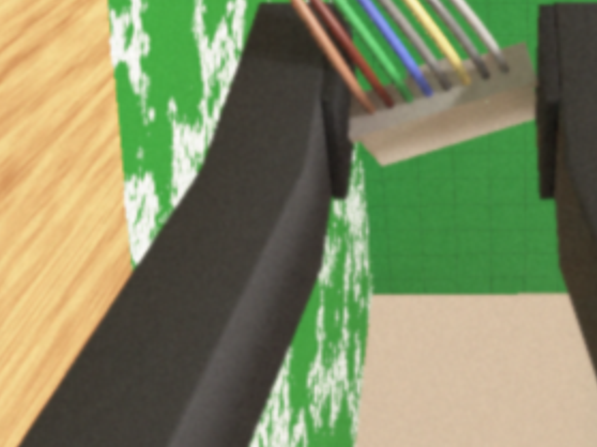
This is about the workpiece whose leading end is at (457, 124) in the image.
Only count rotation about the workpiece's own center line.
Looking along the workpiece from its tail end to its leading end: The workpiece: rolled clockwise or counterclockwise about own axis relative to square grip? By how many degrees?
Counterclockwise, 16°
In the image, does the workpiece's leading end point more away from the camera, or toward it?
Away
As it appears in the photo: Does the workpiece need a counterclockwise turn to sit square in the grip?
No
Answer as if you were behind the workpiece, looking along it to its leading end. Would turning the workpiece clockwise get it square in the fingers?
Yes
